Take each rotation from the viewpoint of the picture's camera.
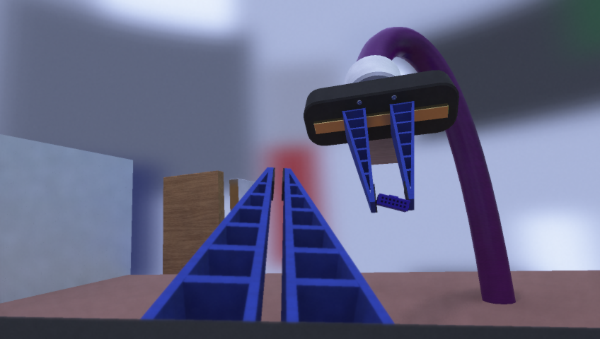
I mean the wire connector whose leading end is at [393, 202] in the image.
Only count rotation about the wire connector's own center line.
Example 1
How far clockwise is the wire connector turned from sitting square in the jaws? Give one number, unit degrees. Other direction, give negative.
18.8
